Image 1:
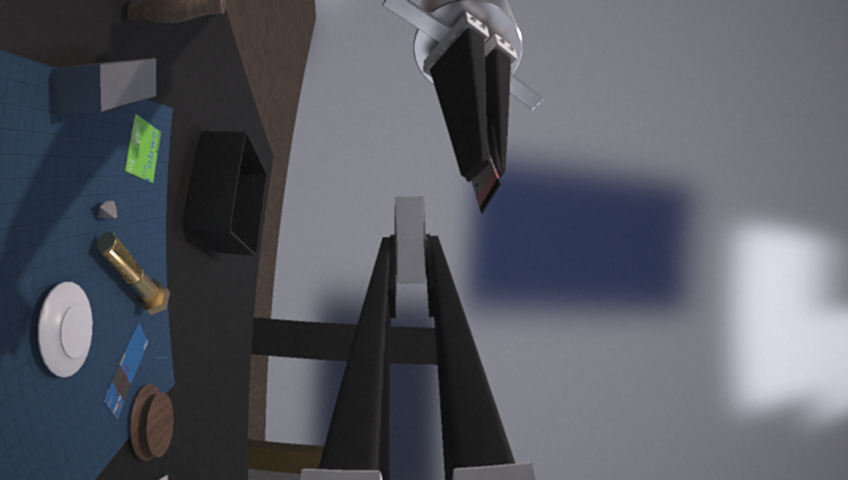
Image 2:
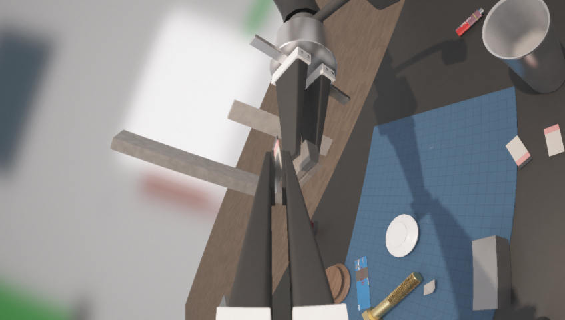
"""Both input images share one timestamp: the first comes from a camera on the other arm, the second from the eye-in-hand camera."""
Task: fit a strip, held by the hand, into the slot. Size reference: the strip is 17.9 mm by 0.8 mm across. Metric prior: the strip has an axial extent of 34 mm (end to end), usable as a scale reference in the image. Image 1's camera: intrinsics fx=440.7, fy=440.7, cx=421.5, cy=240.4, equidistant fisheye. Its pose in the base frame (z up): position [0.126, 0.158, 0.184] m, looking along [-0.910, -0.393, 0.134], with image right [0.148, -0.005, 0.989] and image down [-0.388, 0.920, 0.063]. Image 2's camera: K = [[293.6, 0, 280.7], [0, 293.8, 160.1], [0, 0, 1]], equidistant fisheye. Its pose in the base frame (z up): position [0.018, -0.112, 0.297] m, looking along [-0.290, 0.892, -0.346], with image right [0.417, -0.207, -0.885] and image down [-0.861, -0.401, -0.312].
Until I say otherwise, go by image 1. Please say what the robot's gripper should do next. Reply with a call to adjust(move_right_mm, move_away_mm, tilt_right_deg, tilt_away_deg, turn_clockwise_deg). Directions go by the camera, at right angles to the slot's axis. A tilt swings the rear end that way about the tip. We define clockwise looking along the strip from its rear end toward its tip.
adjust(-36.1, 6.5, 5, -1, 21)
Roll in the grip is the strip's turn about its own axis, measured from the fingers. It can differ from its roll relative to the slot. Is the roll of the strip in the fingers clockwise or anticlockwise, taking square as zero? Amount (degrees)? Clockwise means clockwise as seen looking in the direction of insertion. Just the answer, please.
clockwise, 15 degrees
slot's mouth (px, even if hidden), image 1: (409, 220)
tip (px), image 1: (491, 199)
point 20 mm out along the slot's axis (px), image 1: (409, 189)
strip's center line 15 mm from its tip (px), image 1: (483, 177)
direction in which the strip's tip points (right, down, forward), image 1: [0.12, 0.73, -0.67]
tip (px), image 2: (273, 145)
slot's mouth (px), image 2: (304, 175)
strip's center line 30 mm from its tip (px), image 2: (278, 179)
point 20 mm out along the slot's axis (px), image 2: (307, 195)
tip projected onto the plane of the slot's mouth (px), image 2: (273, 145)
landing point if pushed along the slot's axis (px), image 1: (491, 200)
